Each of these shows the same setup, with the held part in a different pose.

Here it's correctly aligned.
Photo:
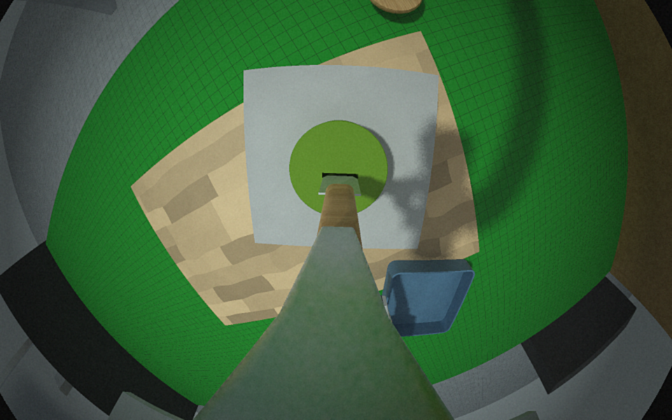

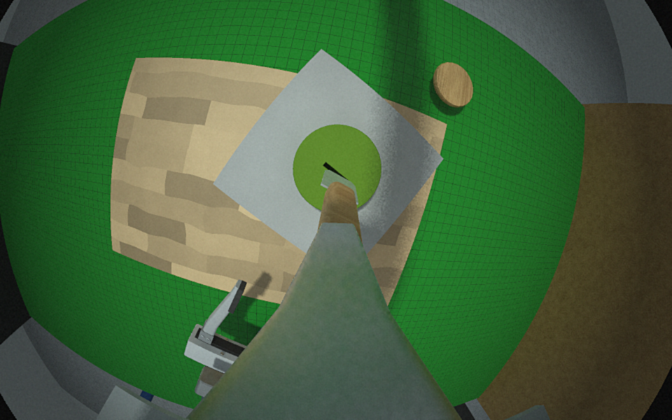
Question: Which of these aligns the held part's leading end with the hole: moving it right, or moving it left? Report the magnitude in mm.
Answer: right, 0.3 mm
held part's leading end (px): (340, 176)
